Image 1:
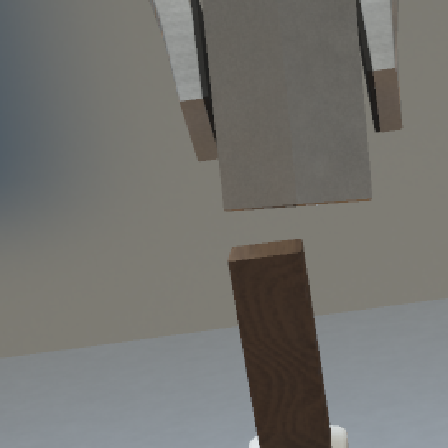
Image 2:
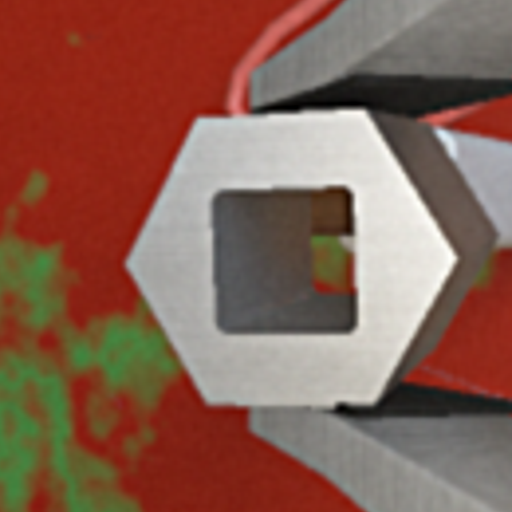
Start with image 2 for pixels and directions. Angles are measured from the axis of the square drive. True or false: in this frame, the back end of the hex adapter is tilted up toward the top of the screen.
False

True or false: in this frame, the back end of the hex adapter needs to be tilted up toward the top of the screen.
True

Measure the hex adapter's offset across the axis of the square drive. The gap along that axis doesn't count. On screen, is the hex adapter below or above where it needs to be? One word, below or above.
below

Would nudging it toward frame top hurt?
No

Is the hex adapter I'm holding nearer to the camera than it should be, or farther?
It's nearer than it should be.

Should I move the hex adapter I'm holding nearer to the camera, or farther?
I should move it farther.

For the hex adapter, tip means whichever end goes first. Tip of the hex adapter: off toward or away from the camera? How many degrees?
Away, 9°

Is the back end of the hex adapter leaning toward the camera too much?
Yes

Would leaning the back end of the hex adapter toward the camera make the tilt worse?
Yes
